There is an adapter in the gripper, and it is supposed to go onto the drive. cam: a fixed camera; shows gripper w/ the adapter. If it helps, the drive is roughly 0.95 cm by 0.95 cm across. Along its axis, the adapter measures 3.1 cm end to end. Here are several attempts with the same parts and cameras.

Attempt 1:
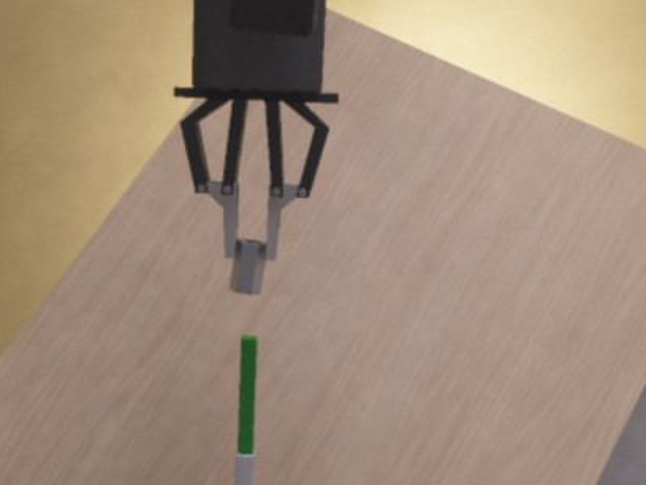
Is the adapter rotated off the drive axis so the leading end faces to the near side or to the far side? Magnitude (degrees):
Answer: far side, 1°
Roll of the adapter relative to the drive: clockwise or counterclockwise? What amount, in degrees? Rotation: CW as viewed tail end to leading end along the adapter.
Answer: counterclockwise, 28°
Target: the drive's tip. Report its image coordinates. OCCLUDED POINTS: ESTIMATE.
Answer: [249, 337]
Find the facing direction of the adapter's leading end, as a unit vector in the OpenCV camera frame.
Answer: [-0.16, 0.95, 0.26]

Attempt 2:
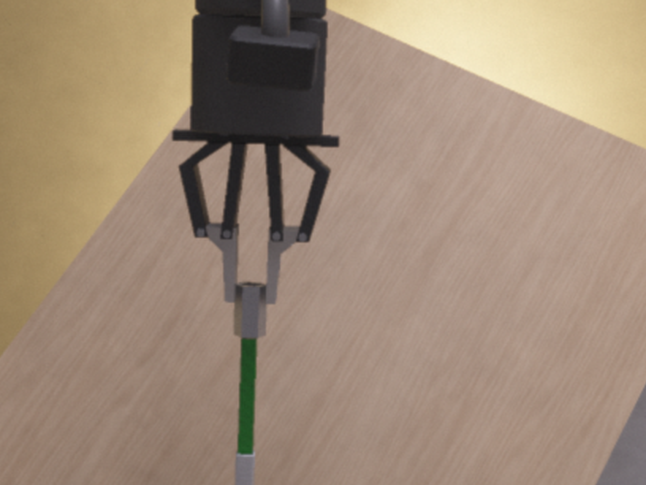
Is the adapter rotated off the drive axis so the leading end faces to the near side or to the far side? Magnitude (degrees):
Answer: 0°
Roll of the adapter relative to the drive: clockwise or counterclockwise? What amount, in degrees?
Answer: clockwise, 26°
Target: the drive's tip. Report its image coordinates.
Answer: [249, 337]
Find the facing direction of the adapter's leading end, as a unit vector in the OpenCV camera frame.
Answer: [-0.04, 0.96, 0.26]

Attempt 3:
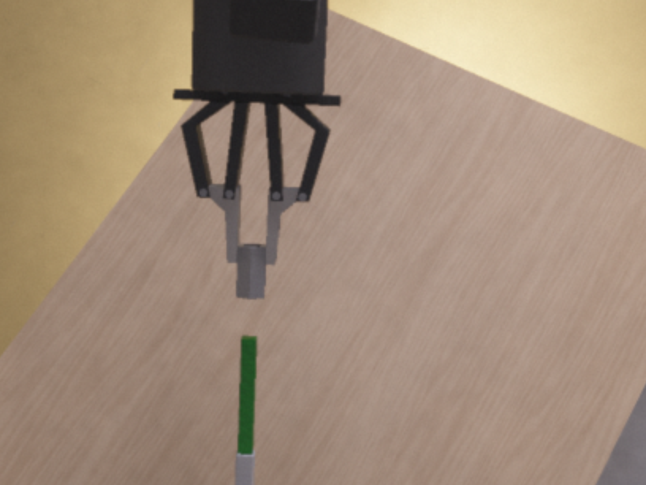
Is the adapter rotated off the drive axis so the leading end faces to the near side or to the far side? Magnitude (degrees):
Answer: 0°
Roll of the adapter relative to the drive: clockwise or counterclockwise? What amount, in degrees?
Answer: 0°
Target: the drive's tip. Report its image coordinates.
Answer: [249, 337]
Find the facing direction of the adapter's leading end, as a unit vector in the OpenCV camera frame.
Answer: [-0.04, 0.96, 0.26]
